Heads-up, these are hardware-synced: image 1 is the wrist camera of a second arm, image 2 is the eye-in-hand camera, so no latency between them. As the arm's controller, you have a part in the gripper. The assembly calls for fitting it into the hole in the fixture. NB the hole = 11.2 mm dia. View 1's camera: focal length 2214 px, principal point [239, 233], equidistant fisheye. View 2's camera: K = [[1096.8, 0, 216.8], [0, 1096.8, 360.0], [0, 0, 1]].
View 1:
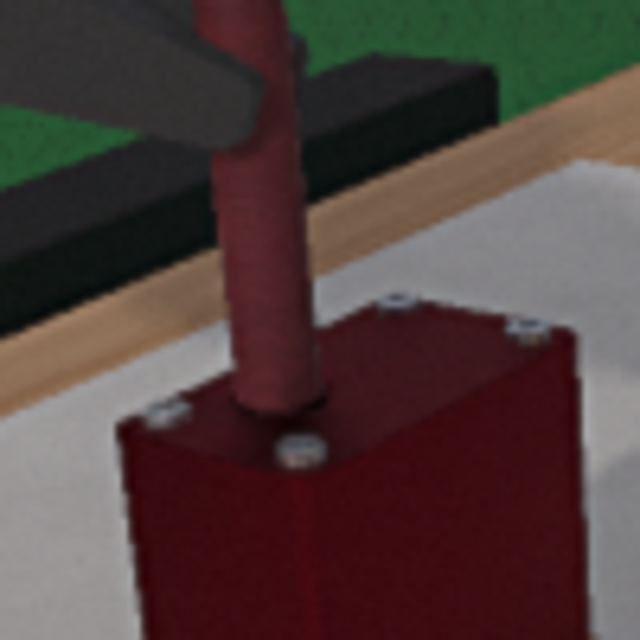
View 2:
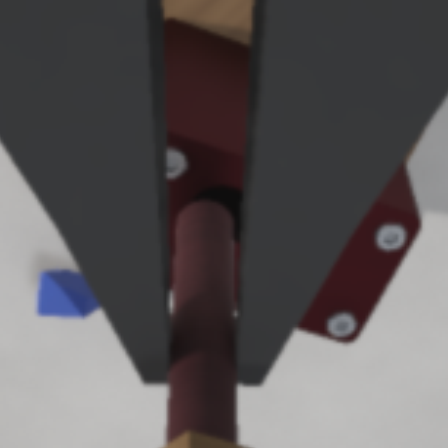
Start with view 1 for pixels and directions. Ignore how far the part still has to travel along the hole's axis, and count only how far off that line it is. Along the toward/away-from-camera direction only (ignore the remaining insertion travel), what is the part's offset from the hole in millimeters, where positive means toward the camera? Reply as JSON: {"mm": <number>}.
{"mm": 3.5}

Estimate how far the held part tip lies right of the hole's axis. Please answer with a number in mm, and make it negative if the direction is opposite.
-0.5

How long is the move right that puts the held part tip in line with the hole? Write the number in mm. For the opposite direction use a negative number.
0.5

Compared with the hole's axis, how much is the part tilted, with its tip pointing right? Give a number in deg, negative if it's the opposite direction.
0

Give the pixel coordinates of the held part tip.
[280, 405]

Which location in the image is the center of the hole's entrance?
[283, 396]

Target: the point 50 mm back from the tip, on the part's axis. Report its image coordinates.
[241, 15]

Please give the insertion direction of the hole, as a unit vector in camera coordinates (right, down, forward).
[0.10, 0.95, 0.29]

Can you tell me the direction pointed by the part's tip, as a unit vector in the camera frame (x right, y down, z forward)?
[0.10, 0.95, 0.29]

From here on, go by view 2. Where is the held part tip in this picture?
[204, 220]

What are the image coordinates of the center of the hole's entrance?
[222, 215]

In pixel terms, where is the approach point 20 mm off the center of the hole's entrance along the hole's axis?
[222, 274]

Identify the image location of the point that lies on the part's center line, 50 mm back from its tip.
[202, 387]

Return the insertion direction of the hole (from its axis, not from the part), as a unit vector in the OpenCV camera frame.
[0.00, -0.63, 0.78]

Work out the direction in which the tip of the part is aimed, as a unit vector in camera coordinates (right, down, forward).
[0.00, -0.63, 0.78]

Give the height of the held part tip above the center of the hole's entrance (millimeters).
0.1 mm

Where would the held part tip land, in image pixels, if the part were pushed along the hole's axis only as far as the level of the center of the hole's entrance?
[204, 220]

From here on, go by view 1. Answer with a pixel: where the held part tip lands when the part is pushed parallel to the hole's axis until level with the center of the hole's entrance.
[280, 406]

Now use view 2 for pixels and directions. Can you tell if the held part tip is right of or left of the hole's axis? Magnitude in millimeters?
left, 3.4 mm

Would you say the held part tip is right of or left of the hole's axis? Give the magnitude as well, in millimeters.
left, 3.4 mm
